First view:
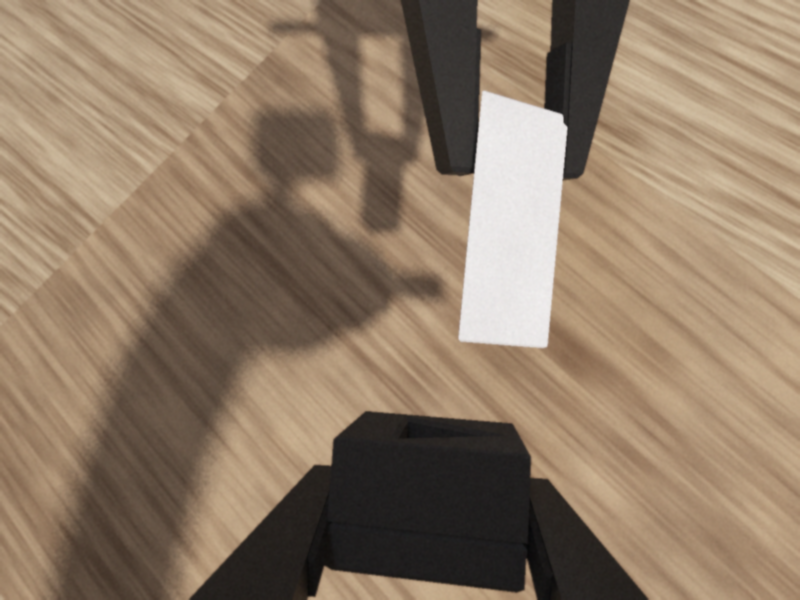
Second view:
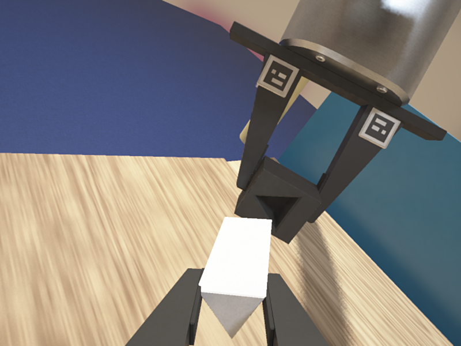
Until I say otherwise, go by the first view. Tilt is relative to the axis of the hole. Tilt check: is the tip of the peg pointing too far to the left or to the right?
left
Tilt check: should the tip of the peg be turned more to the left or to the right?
right
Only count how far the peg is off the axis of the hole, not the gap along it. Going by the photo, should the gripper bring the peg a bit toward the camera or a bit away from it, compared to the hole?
A bit toward the camera, 9.4 mm.
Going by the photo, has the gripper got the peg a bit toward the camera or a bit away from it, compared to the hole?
A bit away from the camera, 9.4 mm.
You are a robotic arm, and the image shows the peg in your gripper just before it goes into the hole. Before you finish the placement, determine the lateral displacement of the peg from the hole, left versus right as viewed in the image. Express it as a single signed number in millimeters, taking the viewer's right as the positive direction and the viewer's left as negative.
+10.2 mm
